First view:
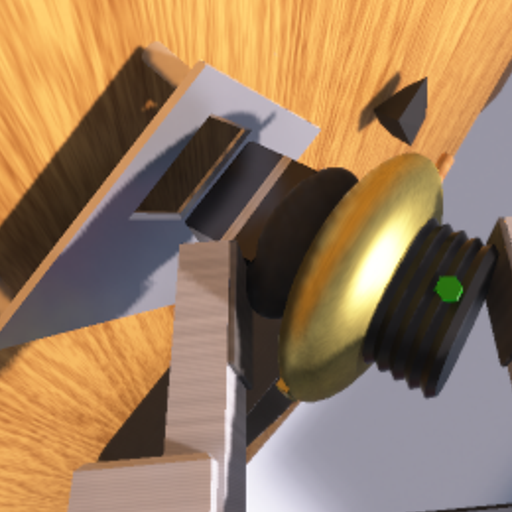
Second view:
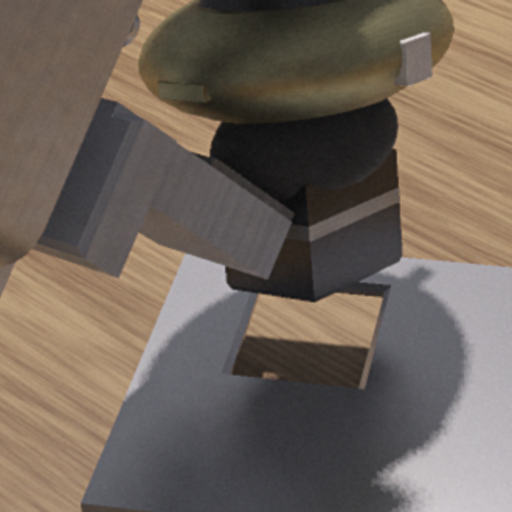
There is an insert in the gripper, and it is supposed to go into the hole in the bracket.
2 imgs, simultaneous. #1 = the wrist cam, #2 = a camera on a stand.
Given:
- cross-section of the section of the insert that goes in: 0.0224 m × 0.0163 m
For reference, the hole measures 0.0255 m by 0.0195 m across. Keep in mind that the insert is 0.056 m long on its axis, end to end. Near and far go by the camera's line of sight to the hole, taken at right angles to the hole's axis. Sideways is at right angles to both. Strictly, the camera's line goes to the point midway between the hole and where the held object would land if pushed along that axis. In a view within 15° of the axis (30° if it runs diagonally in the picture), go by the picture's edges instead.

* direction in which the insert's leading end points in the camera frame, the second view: [0.09, 0.94, 0.34]
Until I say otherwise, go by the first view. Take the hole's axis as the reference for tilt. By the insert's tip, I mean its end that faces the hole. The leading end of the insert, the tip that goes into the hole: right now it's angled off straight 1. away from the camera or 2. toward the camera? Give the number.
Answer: 1
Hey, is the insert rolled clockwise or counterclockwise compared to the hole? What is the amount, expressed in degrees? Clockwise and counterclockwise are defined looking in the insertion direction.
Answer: clockwise, 26°
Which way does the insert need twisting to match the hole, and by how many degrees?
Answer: Counterclockwise, 26°
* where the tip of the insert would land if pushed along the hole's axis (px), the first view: [197, 171]
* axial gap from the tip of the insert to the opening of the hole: 10 mm
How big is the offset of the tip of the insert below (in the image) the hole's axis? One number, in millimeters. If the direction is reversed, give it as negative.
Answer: 0
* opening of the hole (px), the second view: [308, 328]
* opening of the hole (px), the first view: [195, 171]
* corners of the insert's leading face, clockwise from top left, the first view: [247, 142], [264, 180], [208, 254], [184, 221]
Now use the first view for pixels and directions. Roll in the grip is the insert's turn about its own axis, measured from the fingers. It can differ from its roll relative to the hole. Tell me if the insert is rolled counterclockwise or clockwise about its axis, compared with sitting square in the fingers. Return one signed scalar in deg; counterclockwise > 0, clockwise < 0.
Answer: 11
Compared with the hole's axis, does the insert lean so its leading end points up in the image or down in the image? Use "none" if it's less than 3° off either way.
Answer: down
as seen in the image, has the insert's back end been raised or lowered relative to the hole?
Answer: it's been raised.
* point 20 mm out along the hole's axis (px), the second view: [308, 217]
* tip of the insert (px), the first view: [228, 198]
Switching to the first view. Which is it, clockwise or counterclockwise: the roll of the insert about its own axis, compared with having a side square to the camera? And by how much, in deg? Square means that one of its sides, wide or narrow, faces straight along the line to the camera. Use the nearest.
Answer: clockwise, 18°
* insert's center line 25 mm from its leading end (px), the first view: [324, 248]
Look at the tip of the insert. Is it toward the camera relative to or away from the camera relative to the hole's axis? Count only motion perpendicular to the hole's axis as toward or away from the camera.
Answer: away
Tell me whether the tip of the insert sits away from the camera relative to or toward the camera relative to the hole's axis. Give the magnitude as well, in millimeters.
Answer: away, 1 mm
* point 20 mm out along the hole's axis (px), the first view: [259, 230]
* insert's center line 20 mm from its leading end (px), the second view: [306, 145]
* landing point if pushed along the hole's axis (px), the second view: [316, 328]
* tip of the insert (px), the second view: [316, 275]
